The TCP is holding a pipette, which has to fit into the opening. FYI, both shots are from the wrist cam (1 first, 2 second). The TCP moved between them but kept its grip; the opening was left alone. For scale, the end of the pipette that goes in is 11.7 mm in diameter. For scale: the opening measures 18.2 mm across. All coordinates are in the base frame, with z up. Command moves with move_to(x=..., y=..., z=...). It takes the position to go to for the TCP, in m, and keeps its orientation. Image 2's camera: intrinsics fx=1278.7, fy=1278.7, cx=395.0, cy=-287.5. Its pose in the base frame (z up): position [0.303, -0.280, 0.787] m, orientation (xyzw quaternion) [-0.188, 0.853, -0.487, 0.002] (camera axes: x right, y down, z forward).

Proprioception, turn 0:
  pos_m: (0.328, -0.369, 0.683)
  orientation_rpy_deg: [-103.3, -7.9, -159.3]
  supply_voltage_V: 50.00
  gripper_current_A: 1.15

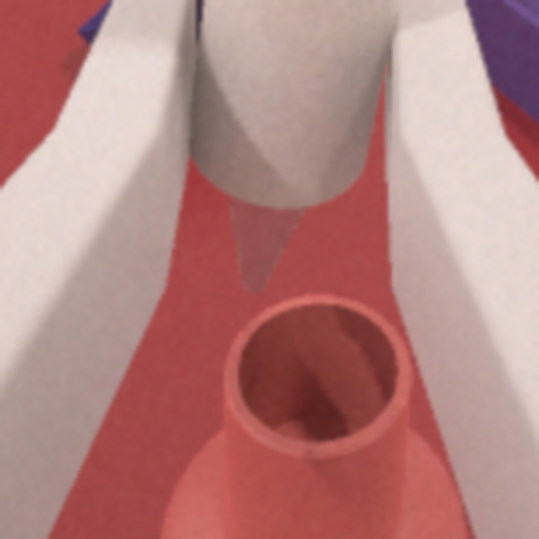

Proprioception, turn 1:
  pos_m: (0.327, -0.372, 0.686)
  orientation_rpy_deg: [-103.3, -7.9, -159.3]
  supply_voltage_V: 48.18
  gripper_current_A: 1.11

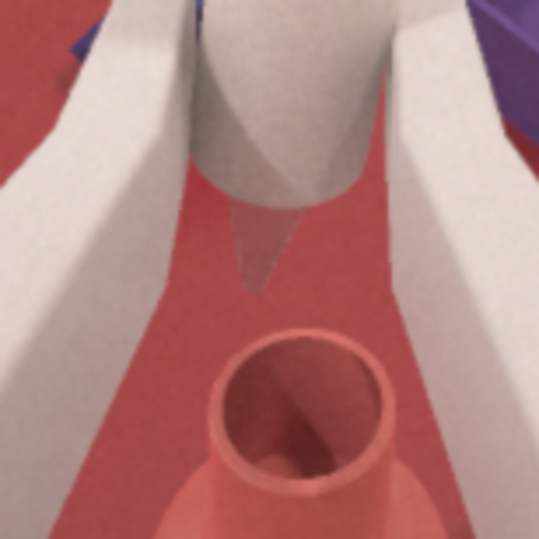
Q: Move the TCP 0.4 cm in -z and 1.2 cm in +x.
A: move_to(x=0.339, y=-0.372, z=0.682)

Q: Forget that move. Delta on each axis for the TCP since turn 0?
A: (-0.001, -0.003, 0.003)

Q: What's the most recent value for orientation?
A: [-103.3, -7.9, -159.3]

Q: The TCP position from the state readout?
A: (0.327, -0.372, 0.686)
